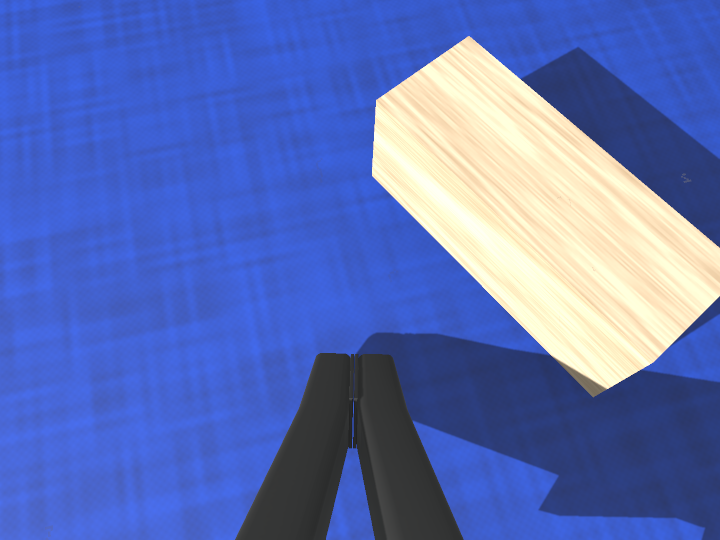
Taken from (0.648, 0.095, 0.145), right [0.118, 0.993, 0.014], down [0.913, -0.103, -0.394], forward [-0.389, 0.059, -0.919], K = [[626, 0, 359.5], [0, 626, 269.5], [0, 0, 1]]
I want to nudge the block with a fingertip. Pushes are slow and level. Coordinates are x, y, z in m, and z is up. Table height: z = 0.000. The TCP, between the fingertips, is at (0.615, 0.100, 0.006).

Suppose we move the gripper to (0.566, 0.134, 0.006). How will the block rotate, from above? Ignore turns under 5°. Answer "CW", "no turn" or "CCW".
CW

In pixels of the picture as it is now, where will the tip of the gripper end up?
(461, 177)

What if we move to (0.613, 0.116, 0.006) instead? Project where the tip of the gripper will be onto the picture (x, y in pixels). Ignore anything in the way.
(422, 361)

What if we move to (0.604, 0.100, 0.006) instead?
(348, 333)
